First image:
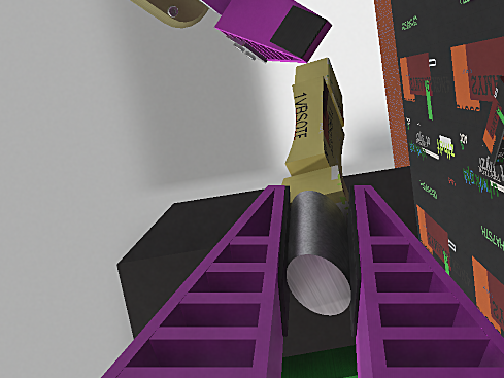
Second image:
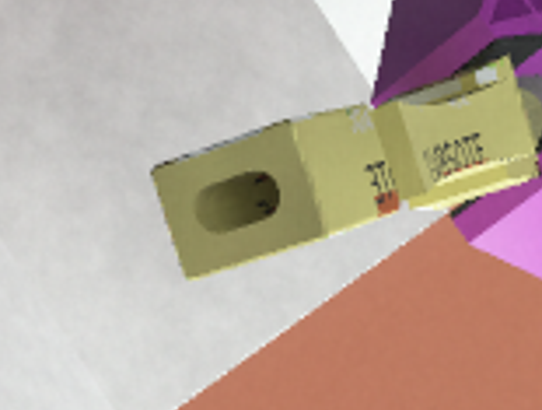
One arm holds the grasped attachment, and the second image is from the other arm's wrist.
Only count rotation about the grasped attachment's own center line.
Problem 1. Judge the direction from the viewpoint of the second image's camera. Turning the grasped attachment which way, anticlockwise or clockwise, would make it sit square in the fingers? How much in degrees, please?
18 degrees anticlockwise
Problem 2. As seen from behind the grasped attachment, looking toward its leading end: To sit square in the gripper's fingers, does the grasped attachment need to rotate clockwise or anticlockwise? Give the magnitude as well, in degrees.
18 degrees clockwise
